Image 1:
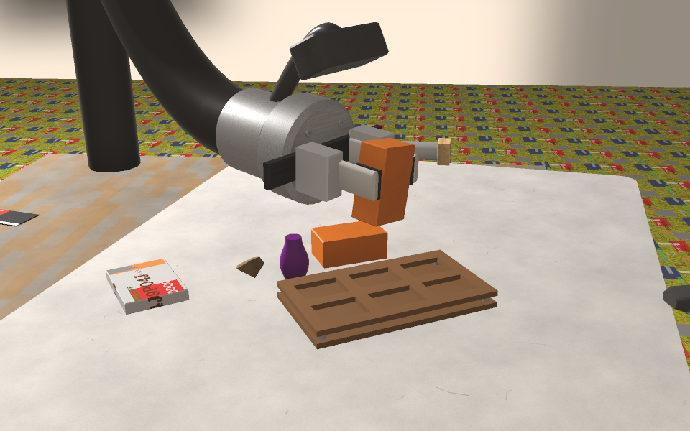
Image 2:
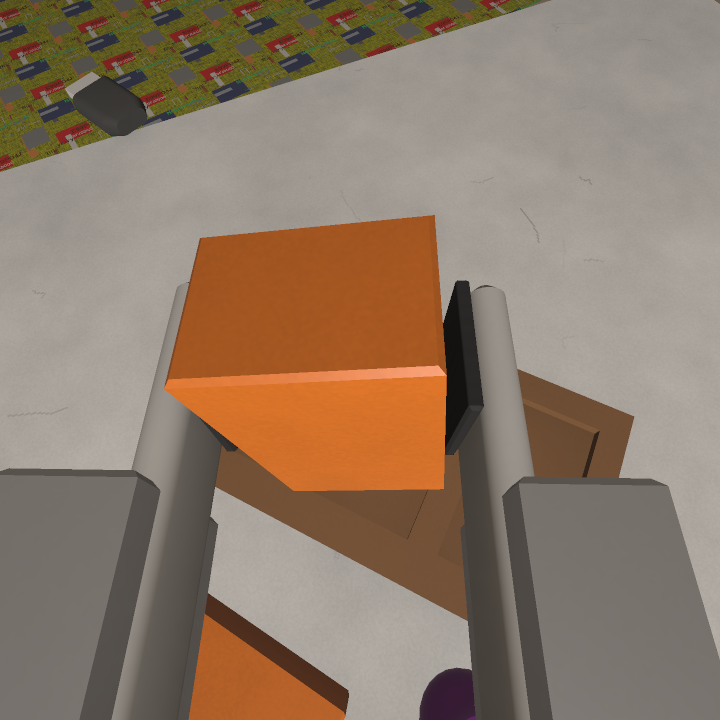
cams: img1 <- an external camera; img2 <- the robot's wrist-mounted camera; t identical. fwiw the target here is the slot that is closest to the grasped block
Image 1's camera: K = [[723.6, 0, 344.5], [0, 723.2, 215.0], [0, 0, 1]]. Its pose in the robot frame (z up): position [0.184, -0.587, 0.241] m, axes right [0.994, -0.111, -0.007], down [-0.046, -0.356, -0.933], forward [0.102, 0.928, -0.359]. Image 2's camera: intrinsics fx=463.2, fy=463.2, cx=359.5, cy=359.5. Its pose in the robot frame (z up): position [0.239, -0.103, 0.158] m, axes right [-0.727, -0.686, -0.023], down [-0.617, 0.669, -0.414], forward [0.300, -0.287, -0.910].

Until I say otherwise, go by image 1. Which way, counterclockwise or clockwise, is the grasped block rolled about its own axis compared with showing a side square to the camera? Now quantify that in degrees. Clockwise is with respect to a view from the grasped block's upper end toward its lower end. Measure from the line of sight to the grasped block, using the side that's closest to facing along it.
36.0° clockwise

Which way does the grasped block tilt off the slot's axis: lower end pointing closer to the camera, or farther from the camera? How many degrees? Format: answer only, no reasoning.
3.8° closer

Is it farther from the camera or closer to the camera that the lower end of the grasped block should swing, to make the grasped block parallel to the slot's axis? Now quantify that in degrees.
3.8° farther

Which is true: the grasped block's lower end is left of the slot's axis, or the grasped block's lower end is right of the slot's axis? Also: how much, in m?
0.001 m right

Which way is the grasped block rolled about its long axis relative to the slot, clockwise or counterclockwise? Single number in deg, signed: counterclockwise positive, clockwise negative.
25.1

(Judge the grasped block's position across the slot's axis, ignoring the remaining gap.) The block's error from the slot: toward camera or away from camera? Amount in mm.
Away from camera, 1 mm.

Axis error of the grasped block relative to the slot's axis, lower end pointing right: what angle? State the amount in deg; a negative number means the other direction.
-7.3

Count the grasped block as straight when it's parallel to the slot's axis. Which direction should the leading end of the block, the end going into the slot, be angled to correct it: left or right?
right

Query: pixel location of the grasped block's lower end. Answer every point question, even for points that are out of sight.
(377, 218)

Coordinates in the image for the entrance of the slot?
(375, 277)

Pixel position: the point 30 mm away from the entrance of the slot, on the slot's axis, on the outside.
(375, 238)

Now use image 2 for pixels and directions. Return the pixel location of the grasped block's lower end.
(368, 439)

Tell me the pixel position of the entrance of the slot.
(374, 478)

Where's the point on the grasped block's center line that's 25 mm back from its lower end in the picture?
(348, 393)

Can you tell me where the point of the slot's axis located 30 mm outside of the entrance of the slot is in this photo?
(374, 456)

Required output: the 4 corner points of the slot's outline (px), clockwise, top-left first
(344, 422), (437, 466), (407, 539), (309, 489)

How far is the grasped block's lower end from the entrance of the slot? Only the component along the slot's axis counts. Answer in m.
0.045 m

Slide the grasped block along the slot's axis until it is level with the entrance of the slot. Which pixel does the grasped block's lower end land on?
(369, 477)

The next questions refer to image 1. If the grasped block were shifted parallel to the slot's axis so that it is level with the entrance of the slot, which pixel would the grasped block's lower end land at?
(377, 276)
